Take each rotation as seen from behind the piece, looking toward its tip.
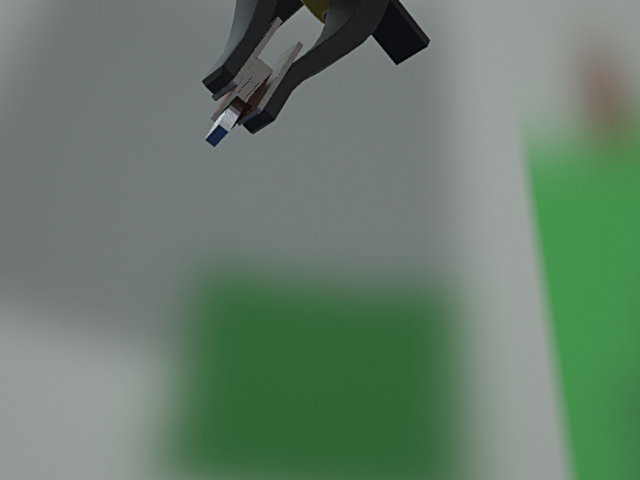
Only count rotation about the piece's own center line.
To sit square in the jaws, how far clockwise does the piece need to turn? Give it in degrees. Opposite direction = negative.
-9
